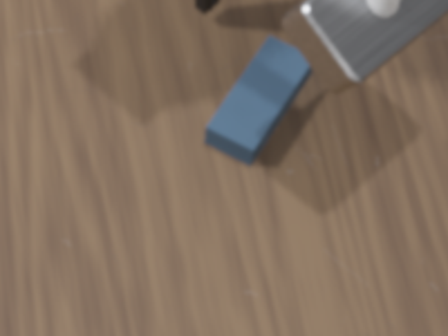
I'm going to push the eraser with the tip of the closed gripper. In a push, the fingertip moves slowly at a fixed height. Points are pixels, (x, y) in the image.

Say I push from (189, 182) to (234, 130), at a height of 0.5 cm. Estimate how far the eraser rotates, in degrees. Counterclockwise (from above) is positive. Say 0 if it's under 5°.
0
